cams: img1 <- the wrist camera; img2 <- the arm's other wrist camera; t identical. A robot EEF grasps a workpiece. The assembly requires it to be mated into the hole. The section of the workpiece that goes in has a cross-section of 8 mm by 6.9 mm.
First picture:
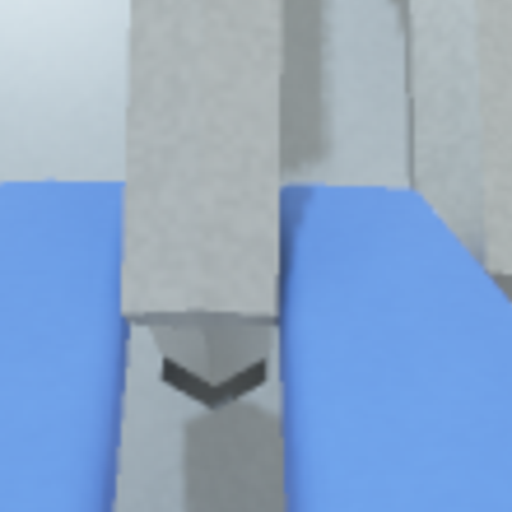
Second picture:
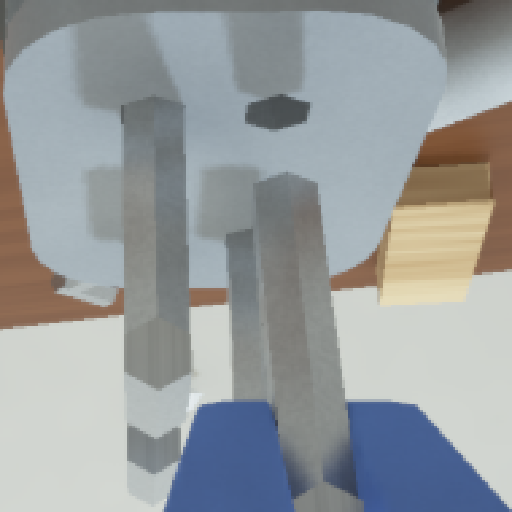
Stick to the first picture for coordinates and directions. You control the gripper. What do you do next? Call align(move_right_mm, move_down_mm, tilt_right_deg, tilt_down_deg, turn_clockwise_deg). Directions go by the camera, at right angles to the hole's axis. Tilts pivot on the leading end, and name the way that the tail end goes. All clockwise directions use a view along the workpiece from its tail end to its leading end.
align(0.0, -0.7, 1, -8, -1)
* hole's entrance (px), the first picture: [215, 350]
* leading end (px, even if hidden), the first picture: [216, 323]
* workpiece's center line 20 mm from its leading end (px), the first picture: [210, 284]
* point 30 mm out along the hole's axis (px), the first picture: [218, 220]
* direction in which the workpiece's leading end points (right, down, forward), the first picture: [-0.04, 0.25, 0.97]
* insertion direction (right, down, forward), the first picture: [-0.06, 0.39, 0.92]
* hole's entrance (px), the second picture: [277, 113]
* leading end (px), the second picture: [283, 190]
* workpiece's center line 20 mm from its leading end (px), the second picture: [301, 350]
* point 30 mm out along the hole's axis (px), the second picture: [293, 363]
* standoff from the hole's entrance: 10 mm
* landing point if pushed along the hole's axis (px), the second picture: [277, 110]
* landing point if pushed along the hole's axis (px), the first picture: [215, 360]
